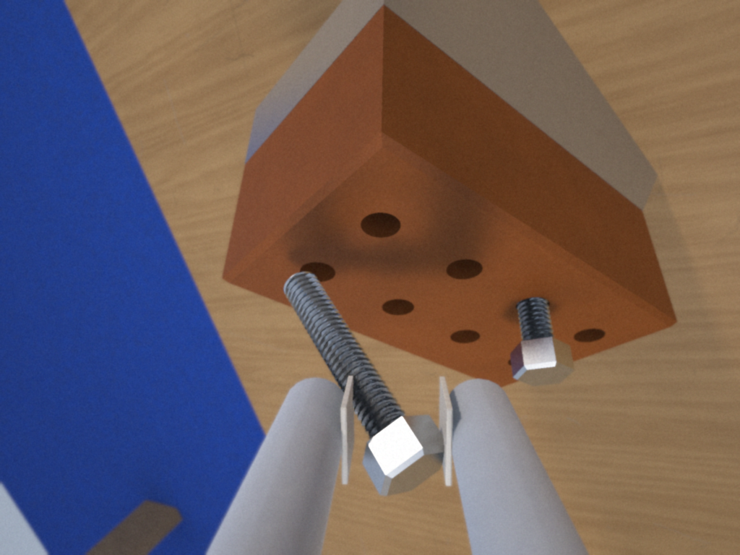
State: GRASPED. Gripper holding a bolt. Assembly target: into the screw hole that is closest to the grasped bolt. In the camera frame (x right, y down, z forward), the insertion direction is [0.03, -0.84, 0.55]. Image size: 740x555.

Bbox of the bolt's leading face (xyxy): [283, 270, 315, 296]
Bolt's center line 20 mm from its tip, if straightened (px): (290, 368)
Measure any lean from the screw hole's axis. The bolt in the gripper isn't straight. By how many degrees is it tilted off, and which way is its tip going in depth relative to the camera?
15°, tip away from the camera
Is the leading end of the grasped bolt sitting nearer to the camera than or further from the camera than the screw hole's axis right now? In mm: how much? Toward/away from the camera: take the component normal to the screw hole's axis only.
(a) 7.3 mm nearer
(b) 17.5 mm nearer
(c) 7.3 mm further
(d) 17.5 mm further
a
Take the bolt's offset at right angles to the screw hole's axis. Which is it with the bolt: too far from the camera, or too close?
Too close to the camera, 7.3 mm.
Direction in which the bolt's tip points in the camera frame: [-0.48, -0.64, 0.60]
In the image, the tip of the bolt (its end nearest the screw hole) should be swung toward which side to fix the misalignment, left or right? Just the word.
right
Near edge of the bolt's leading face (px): (298, 271)
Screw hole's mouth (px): (317, 272)
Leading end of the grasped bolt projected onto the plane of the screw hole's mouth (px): (302, 253)
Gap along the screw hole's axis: 8.3 mm
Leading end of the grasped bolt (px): (299, 283)
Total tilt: 32°
